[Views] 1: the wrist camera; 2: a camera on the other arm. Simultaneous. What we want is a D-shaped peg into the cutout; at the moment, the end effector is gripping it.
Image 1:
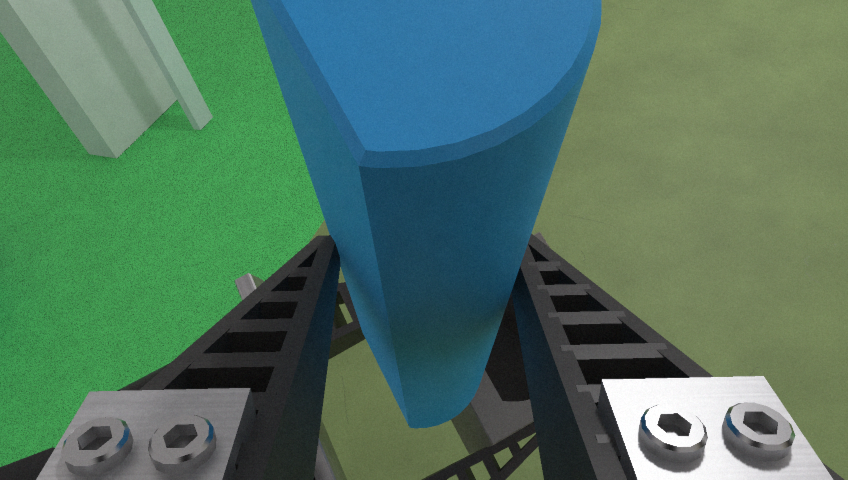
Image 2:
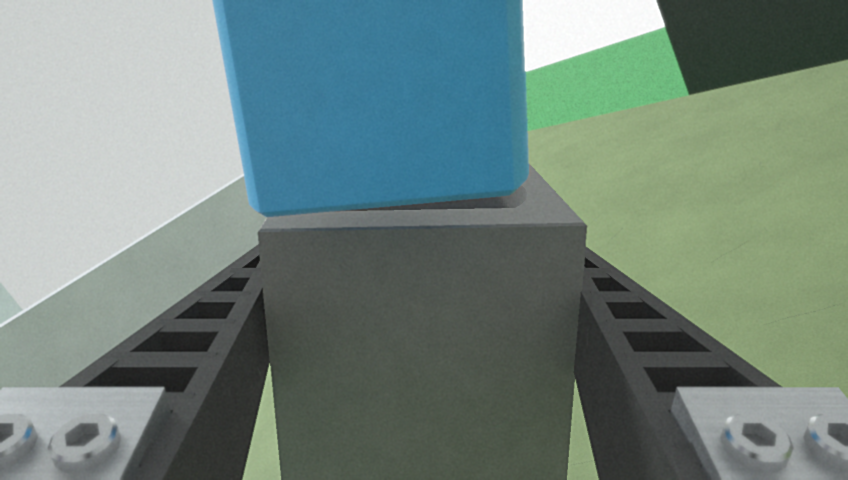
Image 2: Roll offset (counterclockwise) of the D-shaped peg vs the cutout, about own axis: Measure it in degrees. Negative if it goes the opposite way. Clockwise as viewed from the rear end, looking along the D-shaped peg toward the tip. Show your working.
Across its tip, its midline runs from [260, 198] to [519, 174]
Matched to the cutout, that would run from [260, 198] to [518, 174]
So it's rolled about 1° clockwise
So: -1
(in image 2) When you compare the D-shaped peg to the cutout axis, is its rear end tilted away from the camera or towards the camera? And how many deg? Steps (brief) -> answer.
If it were straight, the D-shaped peg would be seen about 76° from end-on
It's seen about 76° from end-on
Its rear end leans 76 - 76 = 0°
So: 0°
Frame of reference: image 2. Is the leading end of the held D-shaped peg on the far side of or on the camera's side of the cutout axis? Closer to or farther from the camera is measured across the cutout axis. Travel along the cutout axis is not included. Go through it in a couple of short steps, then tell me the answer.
Image 2: tip at [389, 186], cutout at [416, 191]
Image 1: tip at [418, 362], cutout at [509, 334]
Let g be the gap along the axis, d the offset away from image 2's camera, and s the offset to the right in image 2
s ≈ -3.9 mm
In image 2 it looks 0.6 mm out along the axis: 0.97 g + 0.25 d = 0.6
In image 1 it looks -20.7 mm out along the axis: 0.26 g + 0.88 d - 0.4 s = -20.7
Solving: g = 7.7 mm, d = -27.6 mm
So: Camera's side
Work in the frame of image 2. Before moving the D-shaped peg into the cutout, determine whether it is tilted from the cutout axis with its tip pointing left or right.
Right
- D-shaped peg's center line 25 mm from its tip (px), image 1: [416, 337]
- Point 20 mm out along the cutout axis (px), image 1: [521, 318]
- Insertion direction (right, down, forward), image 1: [-0.02, 0.35, 0.94]
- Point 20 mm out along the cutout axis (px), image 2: [415, 70]
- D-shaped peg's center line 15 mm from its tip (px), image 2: [376, 63]
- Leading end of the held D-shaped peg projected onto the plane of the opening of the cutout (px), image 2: [391, 245]
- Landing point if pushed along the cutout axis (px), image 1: [417, 367]
